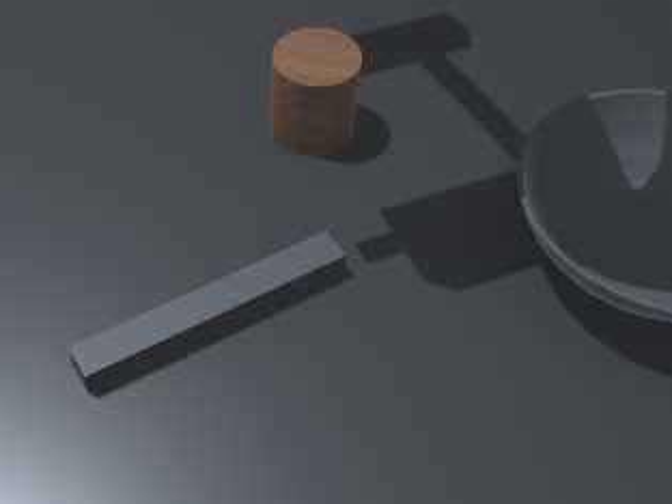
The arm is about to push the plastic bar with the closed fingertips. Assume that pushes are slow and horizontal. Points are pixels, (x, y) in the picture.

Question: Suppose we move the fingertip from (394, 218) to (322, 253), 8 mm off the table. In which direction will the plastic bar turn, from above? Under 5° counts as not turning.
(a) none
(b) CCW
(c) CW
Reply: a
